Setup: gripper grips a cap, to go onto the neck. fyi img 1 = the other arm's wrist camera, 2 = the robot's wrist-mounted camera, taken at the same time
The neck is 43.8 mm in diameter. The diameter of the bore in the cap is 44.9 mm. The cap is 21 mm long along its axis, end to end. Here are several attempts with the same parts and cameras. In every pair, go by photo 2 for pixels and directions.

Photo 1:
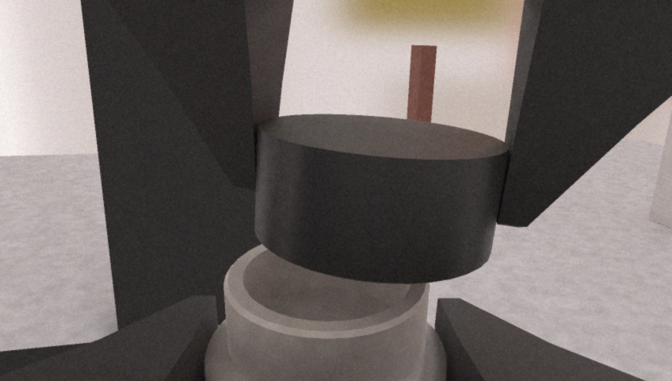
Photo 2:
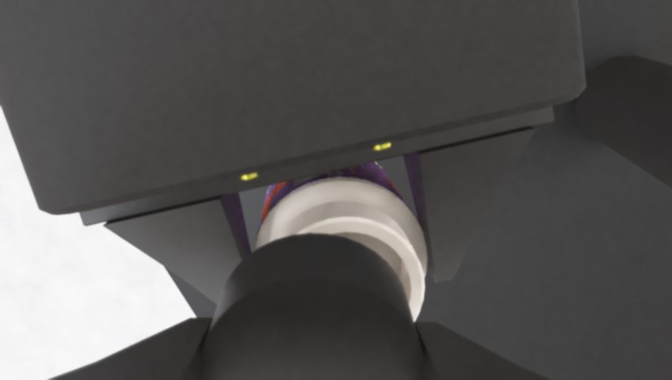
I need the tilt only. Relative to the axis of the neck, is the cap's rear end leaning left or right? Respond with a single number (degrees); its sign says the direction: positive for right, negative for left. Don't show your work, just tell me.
-3

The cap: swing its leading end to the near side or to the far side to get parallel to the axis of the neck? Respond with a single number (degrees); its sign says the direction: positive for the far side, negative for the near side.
4

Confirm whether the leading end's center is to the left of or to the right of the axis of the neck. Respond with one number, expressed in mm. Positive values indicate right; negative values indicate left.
-9.1

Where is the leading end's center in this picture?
(314, 318)

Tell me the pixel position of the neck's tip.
(346, 293)

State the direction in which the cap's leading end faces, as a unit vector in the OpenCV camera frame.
[-0.02, -0.35, 0.94]

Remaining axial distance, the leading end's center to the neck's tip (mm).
10.0 mm

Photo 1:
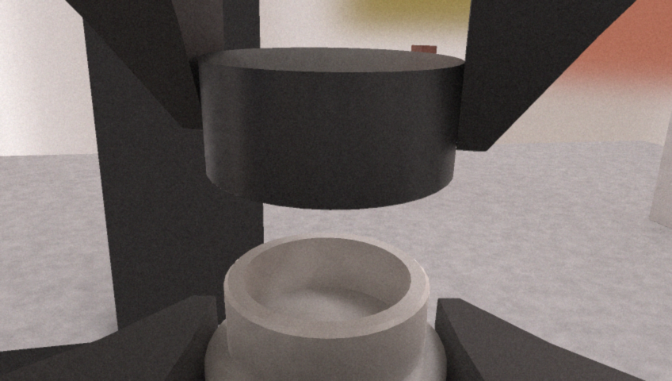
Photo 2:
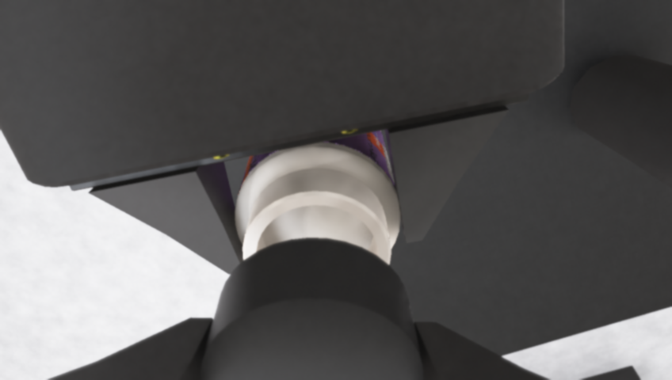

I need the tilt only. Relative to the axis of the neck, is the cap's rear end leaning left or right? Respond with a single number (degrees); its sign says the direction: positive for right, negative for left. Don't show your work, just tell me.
0

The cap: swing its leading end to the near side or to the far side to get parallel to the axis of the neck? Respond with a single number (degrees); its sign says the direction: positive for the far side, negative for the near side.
0

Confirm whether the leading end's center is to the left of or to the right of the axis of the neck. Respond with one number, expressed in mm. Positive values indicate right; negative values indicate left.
-0.3

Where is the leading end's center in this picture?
(314, 315)

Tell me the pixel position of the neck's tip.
(317, 257)

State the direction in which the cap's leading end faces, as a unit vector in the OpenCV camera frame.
[-0.01, -0.49, 0.87]

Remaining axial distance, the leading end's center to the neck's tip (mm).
24.2 mm

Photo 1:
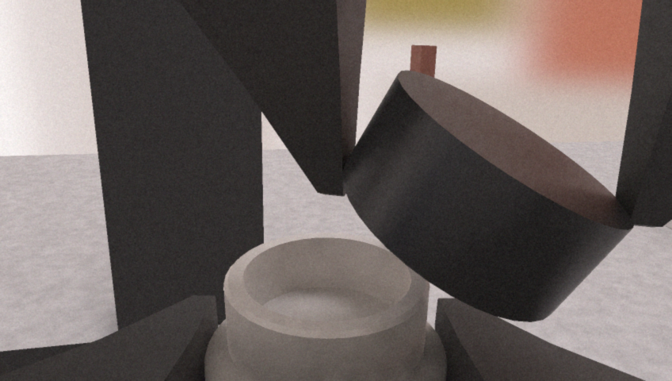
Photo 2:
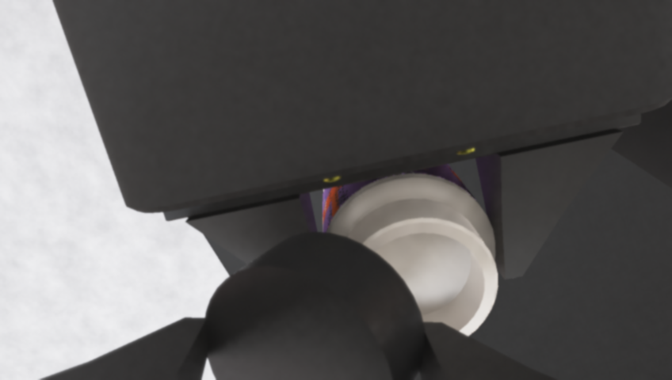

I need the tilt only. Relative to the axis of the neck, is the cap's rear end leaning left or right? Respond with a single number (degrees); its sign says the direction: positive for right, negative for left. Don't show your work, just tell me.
-27

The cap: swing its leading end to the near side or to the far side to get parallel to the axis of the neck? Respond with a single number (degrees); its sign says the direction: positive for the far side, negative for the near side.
-8

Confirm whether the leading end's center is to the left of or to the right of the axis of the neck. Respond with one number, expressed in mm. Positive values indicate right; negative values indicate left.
-23.9

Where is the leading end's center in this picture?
(333, 320)

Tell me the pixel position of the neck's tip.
(420, 291)

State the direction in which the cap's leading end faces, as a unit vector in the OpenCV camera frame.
[0.45, -0.28, 0.85]

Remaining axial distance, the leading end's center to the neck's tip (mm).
13.0 mm

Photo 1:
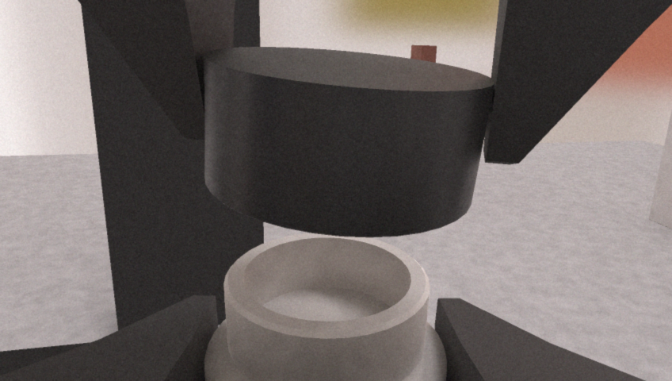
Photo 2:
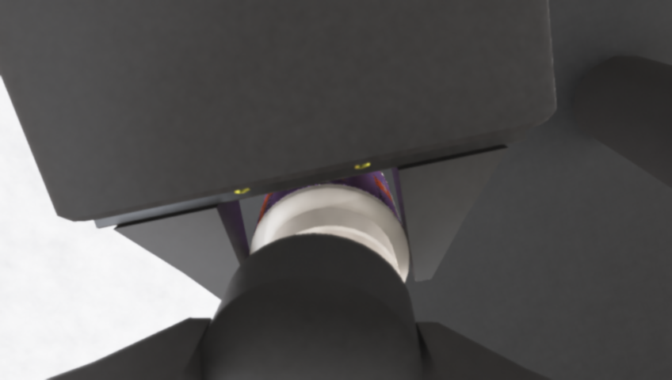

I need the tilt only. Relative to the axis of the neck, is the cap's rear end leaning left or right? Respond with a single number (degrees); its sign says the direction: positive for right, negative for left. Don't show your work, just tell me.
-4

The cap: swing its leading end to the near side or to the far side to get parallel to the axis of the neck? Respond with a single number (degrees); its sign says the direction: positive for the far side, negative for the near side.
0

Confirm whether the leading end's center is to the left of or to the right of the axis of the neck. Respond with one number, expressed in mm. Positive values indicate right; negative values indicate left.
-3.5

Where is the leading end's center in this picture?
(317, 318)

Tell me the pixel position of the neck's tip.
(330, 292)

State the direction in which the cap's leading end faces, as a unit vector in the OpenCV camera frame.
[0.05, -0.35, 0.94]

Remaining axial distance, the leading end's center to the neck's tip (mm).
23.7 mm
